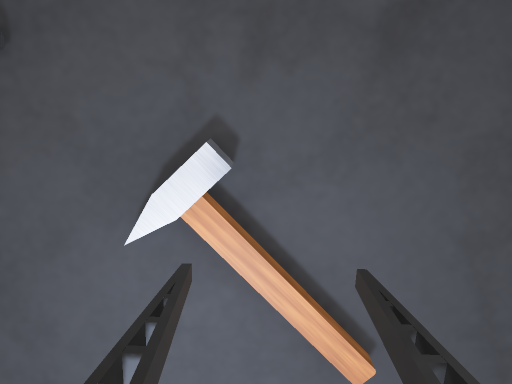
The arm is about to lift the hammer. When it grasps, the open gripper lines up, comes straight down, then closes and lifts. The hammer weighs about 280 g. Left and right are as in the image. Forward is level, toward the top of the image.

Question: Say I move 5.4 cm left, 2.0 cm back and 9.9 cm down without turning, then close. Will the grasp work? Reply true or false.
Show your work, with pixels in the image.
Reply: Open fingertips: (137, 235) and (237, 238)
Their height above the table: 0.7 cm
Way in: a finger hits the hammer at (124, 244).
Answer: false

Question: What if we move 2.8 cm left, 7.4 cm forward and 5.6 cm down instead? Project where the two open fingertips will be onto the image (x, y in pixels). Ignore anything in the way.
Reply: (148, 89) and (282, 93)

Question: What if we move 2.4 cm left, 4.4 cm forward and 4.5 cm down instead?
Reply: (155, 151) and (290, 156)

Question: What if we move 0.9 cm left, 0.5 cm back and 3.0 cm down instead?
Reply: (184, 255) and (322, 260)

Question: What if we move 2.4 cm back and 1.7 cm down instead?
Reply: (199, 302) and (343, 307)
